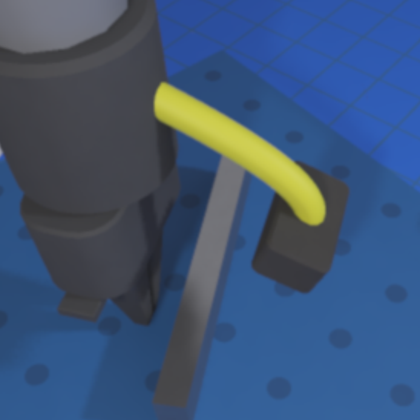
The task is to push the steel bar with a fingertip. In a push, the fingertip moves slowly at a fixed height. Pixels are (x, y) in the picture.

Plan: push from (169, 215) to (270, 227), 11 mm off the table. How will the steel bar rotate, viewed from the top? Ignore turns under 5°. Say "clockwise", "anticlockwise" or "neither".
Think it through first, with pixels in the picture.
In the picture, it goes mostly right.
The center of mass is at (209, 272). Projected to the push's height, it's at (210, 276).
The push's line passes above the center of mass.
Pushing right, above the center of mass, turns it clockwise.
Answer: clockwise
